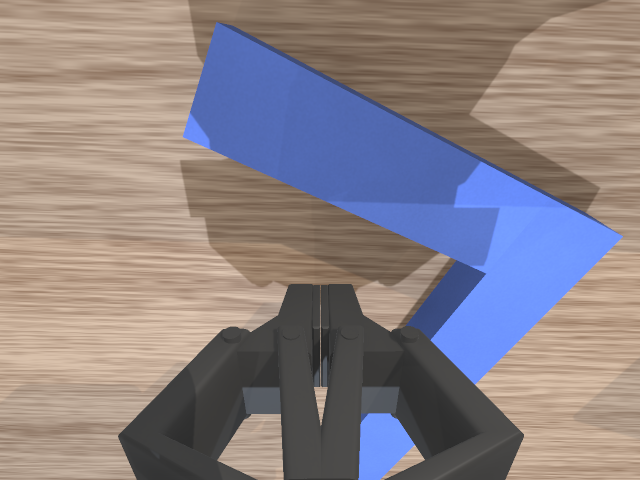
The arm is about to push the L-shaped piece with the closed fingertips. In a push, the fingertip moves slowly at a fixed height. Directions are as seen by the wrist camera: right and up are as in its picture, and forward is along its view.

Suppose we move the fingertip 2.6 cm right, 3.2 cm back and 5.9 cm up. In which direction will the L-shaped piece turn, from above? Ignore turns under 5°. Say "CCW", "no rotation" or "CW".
CW

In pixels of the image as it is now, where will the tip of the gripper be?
(429, 98)
